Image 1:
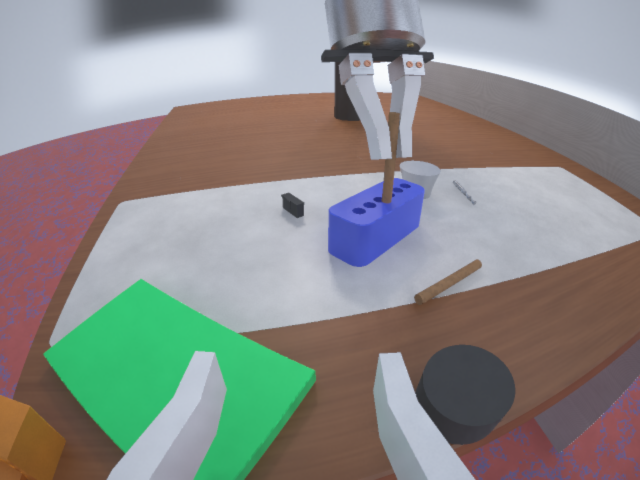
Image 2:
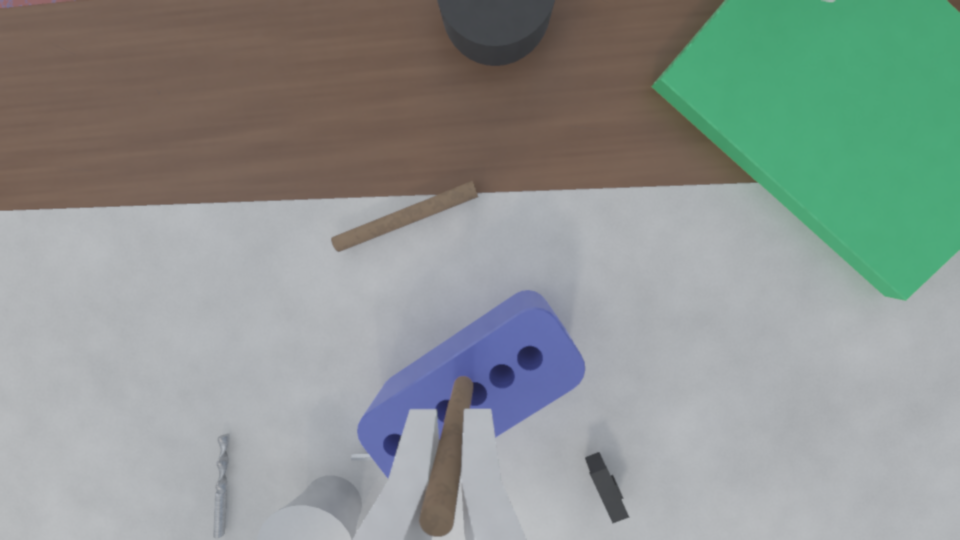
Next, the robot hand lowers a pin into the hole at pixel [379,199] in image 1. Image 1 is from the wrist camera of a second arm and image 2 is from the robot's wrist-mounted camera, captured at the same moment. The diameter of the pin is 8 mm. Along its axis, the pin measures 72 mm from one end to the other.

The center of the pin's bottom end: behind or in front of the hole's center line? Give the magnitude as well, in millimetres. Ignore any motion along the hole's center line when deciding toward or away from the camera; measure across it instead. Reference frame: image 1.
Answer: 2 mm in front
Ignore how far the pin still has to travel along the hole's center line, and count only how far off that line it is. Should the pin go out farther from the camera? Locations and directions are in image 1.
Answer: Yes
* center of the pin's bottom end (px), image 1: (386, 201)
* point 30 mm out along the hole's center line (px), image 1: (382, 165)
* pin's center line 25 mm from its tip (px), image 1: (389, 172)
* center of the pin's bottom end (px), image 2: (463, 385)
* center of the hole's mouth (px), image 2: (474, 394)
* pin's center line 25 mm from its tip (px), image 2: (457, 416)
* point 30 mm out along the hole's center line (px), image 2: (469, 434)
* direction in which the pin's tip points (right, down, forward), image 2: [0.04, -0.14, 0.99]
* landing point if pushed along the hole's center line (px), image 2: (463, 385)
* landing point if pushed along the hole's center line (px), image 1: (386, 201)
